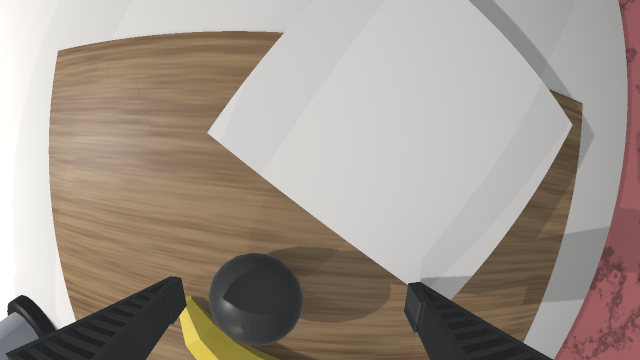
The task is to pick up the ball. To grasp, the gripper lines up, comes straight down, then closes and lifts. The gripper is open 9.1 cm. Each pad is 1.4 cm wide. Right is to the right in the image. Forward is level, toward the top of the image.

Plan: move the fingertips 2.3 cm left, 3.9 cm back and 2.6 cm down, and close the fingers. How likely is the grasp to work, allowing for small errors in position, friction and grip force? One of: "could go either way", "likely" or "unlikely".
could go either way

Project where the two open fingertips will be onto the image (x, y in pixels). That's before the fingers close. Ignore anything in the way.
[180, 322] and [341, 334]

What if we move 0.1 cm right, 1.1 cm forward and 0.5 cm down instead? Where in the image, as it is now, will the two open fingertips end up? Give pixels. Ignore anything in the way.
[187, 262] and [407, 266]

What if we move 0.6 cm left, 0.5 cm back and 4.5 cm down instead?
[208, 259] and [371, 263]

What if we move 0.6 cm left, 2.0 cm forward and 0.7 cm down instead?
[170, 240] and [391, 245]

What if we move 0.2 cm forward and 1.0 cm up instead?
[173, 300] and [413, 307]

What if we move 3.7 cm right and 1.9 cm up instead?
[261, 327] and [504, 309]

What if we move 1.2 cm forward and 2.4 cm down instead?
[201, 245] and [394, 248]
